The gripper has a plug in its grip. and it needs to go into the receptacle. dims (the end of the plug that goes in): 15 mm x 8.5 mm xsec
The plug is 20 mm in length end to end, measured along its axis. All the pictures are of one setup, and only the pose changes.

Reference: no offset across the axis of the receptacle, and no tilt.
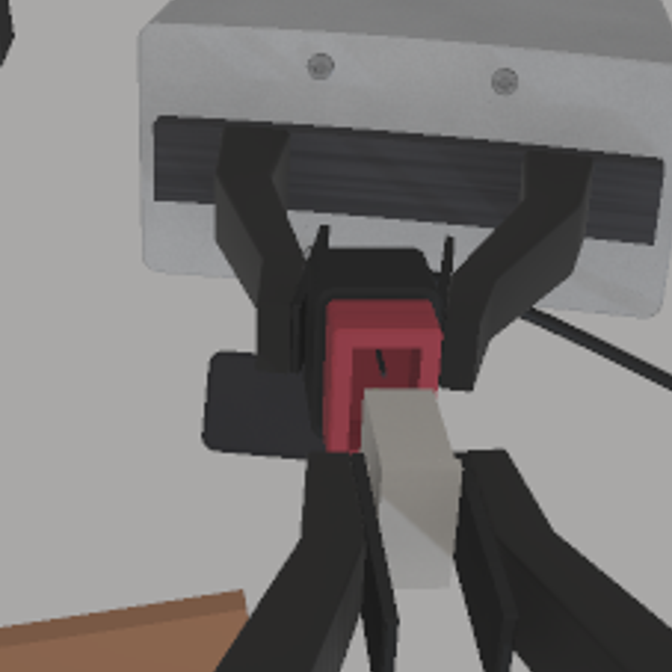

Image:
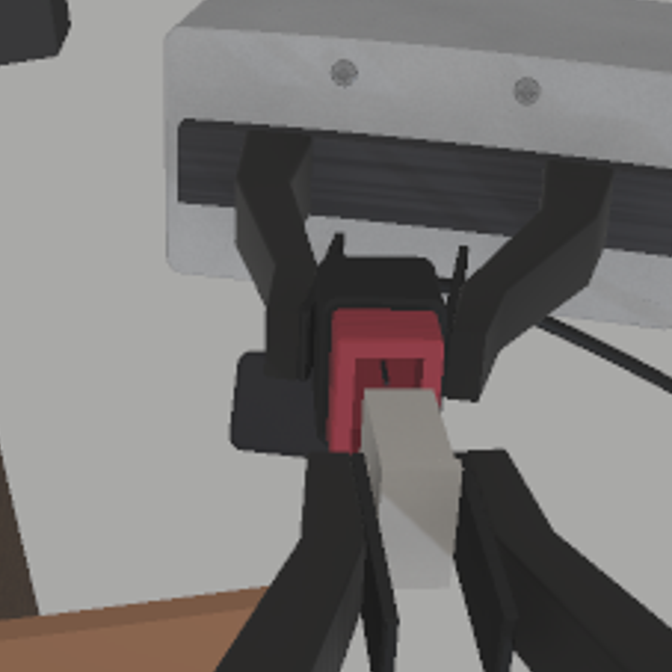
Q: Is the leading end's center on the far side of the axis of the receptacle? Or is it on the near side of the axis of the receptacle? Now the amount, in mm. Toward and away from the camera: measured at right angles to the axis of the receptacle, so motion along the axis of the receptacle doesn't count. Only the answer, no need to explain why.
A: Near side, 1.9 mm
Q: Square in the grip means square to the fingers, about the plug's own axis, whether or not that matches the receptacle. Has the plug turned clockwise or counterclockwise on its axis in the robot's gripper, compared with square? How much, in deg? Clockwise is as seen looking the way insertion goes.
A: 0°
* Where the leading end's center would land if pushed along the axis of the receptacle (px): (387, 397)

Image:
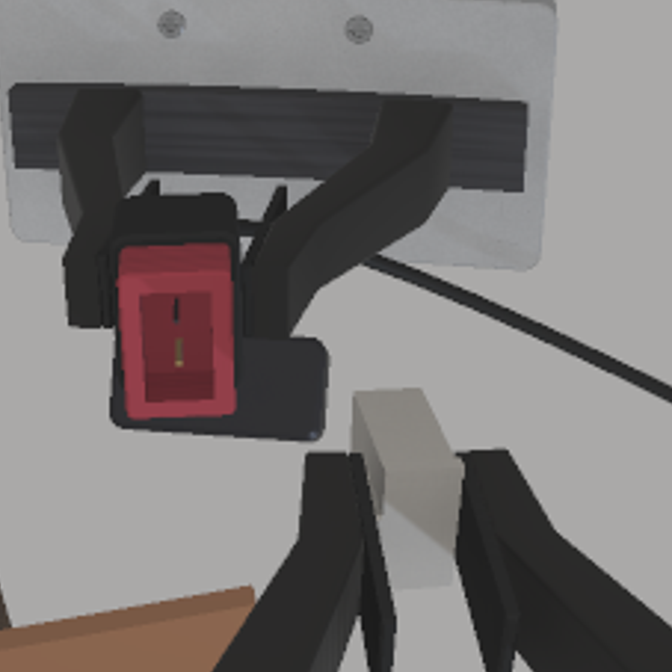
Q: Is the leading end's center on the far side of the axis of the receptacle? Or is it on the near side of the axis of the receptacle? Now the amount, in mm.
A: Far side, 11.5 mm
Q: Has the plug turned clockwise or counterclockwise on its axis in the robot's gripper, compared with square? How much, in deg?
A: 0°
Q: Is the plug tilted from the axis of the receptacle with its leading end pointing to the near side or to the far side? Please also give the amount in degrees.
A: Near side, 1°
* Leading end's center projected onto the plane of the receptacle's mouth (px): (374, 402)

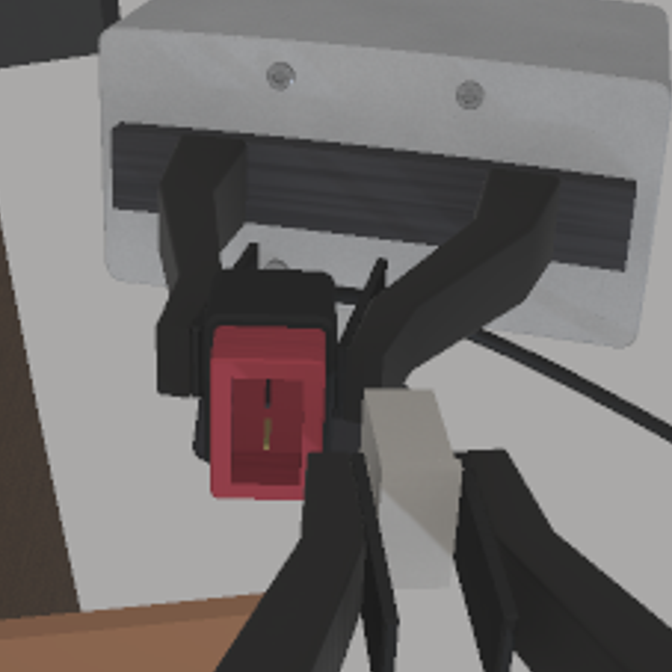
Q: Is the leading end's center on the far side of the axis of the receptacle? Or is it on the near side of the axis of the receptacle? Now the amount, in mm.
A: Far side, 0.9 mm
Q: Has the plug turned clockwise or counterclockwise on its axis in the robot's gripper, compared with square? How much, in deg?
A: 0°
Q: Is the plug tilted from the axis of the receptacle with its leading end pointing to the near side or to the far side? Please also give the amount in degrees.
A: 0°
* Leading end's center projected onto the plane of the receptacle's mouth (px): (394, 438)
